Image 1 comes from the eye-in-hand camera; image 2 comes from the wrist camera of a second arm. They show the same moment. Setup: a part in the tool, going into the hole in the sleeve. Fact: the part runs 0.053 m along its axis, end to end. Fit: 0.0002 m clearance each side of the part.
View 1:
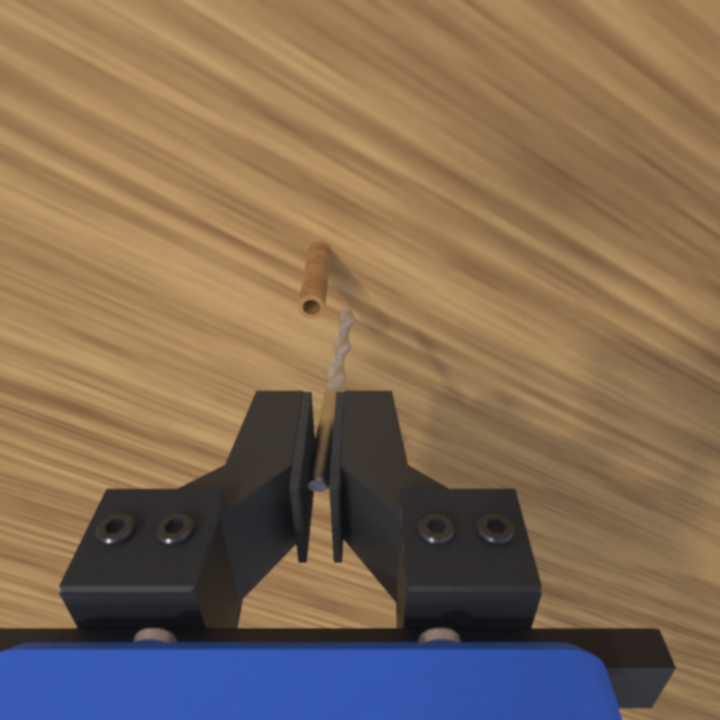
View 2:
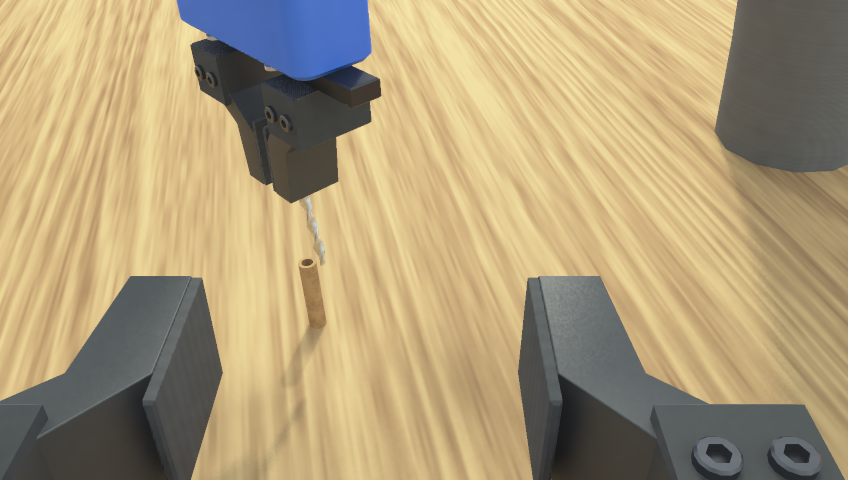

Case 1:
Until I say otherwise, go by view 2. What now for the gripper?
Tilt the part's back end 5.7 deg right and 2.1 deg to the near side, pivoting on its leading end. Move the part 6.0 mm left and 7.9 mm to the far side. Then guide it straight in.
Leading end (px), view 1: (349, 312)
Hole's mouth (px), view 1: (311, 307)
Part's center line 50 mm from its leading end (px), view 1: (320, 471)
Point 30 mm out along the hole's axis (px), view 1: (300, 379)
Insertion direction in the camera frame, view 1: [0.00, -0.59, 0.80]
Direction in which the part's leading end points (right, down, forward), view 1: [0.08, -0.65, 0.76]
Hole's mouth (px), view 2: (307, 262)
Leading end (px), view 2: (323, 262)
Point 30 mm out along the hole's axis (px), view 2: (295, 198)
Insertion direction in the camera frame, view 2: [0.05, 0.80, 0.60]
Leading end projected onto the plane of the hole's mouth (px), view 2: (324, 272)
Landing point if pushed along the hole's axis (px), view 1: (349, 303)
